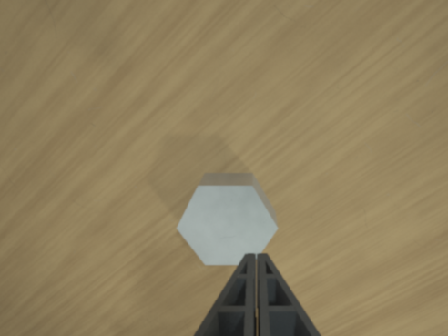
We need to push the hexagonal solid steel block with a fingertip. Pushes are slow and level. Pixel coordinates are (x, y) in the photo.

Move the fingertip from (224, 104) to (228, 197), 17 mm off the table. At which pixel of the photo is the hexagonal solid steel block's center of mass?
(228, 219)

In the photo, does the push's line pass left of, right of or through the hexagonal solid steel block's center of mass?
Through it

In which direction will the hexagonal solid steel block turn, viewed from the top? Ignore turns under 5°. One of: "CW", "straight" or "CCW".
straight
